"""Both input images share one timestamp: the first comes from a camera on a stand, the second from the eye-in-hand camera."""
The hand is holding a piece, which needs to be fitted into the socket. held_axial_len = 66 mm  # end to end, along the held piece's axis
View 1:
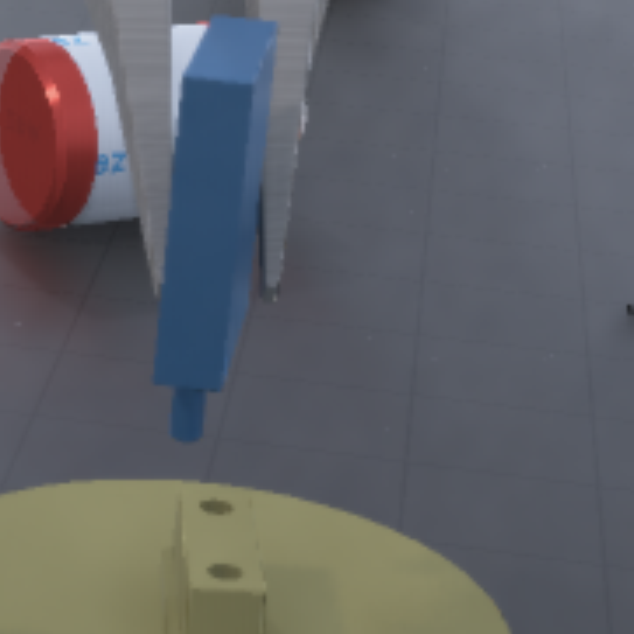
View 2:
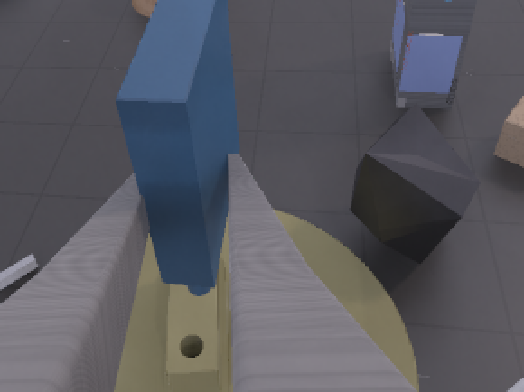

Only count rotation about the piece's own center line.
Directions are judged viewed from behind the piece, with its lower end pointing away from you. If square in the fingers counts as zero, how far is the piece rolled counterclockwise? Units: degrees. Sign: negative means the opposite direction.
-10

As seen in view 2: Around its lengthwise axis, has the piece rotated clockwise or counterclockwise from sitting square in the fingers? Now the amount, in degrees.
Clockwise, 10 degrees

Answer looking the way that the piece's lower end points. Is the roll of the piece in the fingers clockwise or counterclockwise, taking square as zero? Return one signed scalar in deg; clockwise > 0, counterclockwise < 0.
10
